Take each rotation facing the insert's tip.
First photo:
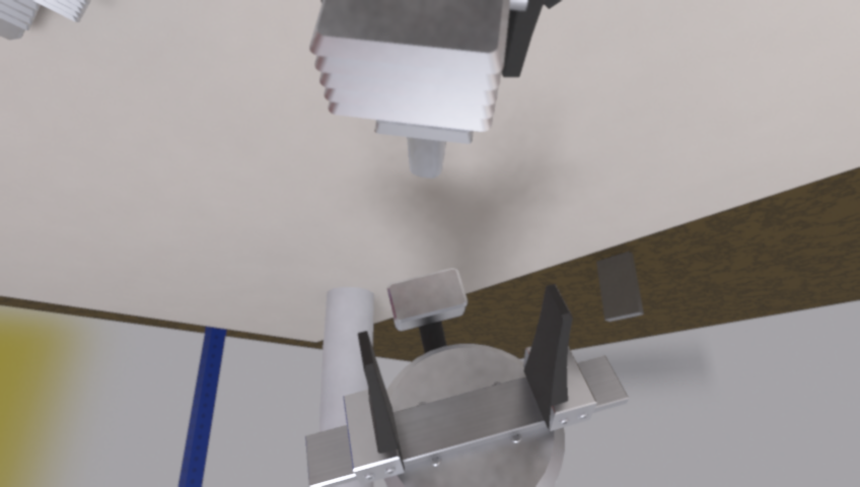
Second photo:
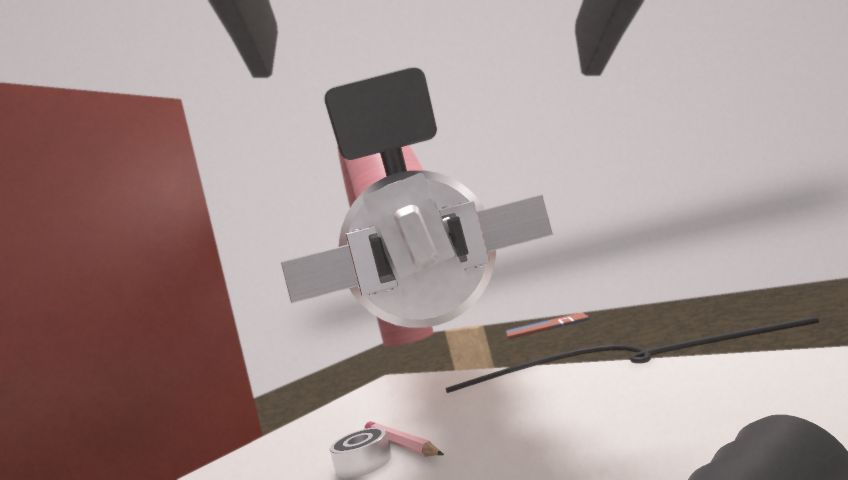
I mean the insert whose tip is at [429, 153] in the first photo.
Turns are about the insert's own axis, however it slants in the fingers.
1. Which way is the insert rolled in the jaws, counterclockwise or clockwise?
Counterclockwise

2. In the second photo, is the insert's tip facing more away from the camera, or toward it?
Toward
